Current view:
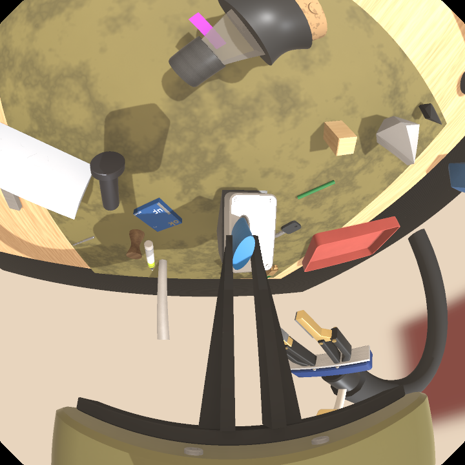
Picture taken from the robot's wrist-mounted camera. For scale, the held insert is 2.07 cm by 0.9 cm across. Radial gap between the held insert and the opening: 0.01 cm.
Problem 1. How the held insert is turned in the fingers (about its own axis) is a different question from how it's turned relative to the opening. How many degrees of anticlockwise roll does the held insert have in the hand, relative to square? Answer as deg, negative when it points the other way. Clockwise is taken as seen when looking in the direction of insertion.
-24
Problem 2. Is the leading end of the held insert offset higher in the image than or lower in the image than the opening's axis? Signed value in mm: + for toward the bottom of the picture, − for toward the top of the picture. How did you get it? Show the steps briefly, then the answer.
Leading end at (238, 229), opening at (243, 228)
Gap along the axis ≈ 1.1 mm
Pushed straight in, it lands at (238, 228)
Its miss has a component of 0.4 px toward the bottom of the picture
Scale that way ≈ 1.18 px/mm
Offset = 0.4 / 1.18 = 0.3 mm
So: 0.3
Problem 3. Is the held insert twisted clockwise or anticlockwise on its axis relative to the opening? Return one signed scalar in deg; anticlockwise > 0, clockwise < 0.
-24
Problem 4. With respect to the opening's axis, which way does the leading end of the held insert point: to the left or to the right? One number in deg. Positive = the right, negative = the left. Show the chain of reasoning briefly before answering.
Leading end at (238, 229)
50 mm back along its center line: (242, 248)
If it were straight, that would be at (256, 247)
The difference has a component of 13.5 px to the left
At about 1.69 px/mm, that's 13.5 / 1.69 = 8.0 mm
Its rear end leans asin(8.0 / 50) = 9° that way, so its leading end points to the right
So: 9
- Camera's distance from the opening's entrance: 16.1 cm
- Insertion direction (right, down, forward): [-0.18, -0.23, 0.96]
